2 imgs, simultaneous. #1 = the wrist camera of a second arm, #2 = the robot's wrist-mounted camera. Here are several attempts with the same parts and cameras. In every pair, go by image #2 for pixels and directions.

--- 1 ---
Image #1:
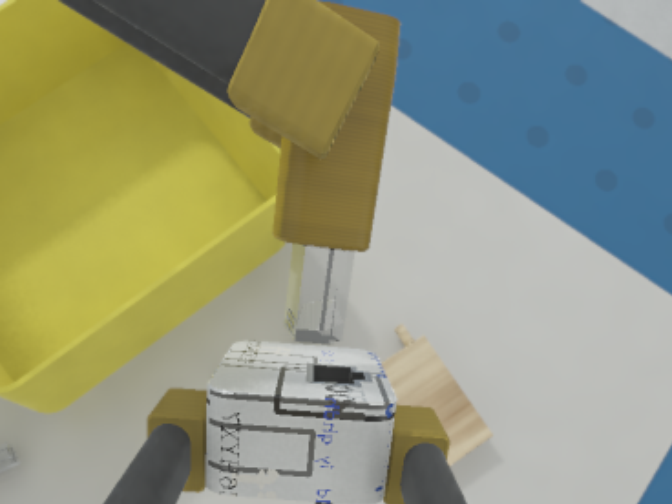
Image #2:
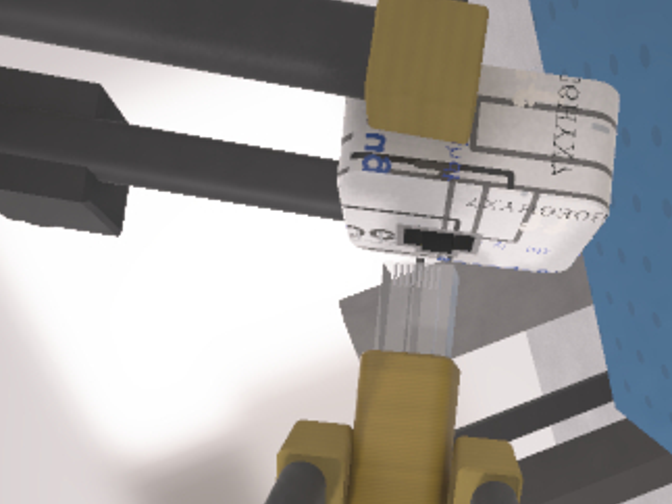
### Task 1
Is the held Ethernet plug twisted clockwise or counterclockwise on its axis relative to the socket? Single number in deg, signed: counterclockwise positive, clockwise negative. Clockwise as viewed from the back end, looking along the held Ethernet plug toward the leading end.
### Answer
12
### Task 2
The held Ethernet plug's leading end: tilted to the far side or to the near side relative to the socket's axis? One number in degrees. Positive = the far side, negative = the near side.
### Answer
-3
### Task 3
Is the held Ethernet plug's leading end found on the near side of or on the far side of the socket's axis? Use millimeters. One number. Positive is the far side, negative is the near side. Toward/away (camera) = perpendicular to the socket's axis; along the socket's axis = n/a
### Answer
-5.1
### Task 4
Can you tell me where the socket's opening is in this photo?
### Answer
[438, 239]

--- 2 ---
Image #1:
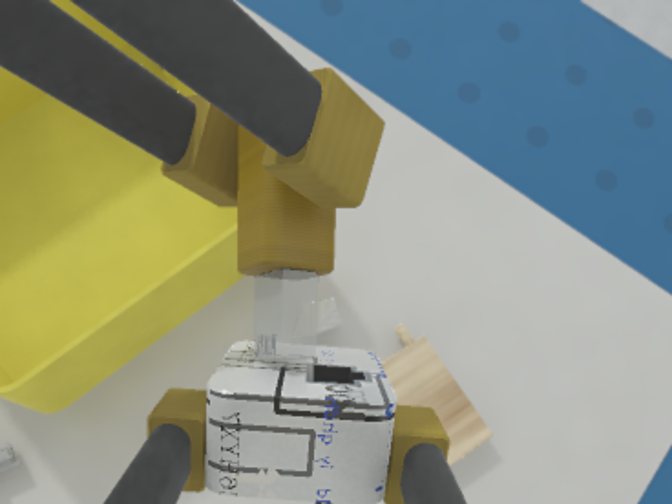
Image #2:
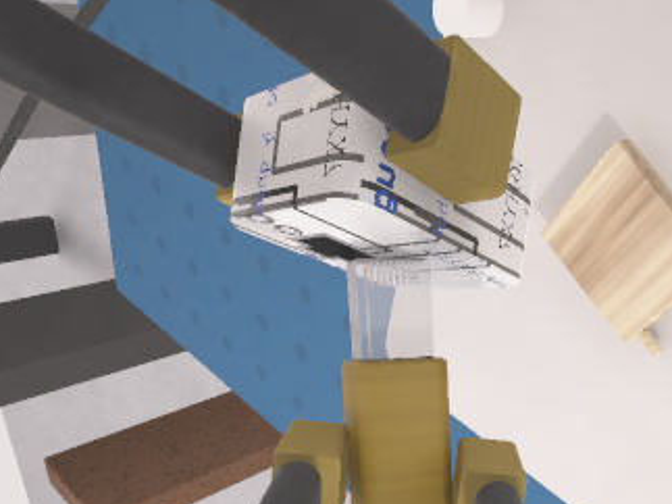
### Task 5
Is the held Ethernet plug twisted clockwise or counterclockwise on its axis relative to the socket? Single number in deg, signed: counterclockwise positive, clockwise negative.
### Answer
29
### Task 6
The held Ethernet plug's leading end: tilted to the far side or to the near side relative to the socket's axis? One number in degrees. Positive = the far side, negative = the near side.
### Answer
-7
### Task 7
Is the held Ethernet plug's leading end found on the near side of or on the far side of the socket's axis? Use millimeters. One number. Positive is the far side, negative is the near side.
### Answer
-5.6
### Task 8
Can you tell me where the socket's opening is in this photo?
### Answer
[340, 250]

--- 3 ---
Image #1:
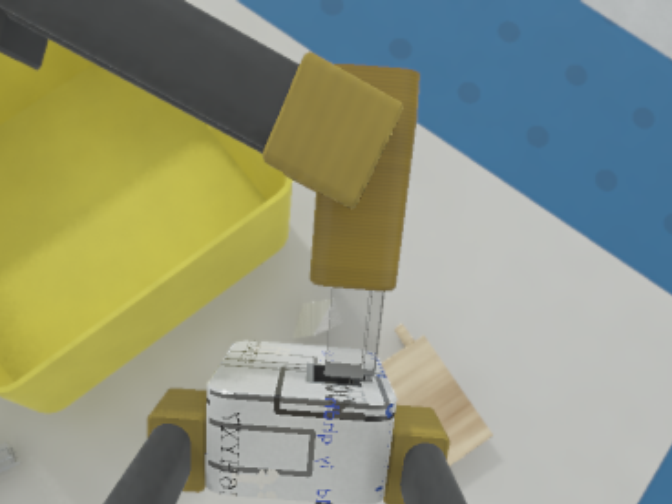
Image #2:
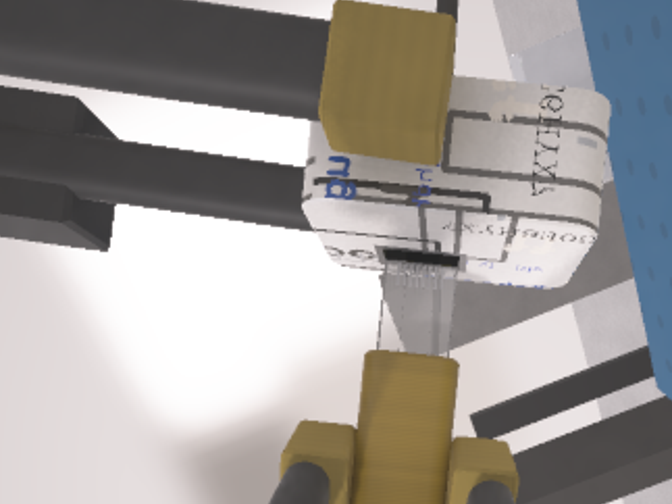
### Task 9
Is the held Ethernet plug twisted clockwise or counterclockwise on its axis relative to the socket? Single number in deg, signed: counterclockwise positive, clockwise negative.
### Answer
-3
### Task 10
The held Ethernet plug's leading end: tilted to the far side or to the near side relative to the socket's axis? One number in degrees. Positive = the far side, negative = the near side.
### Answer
0
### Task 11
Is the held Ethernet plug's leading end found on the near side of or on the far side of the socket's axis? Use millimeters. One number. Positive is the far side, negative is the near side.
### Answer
1.9
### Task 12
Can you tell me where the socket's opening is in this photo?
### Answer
[421, 259]
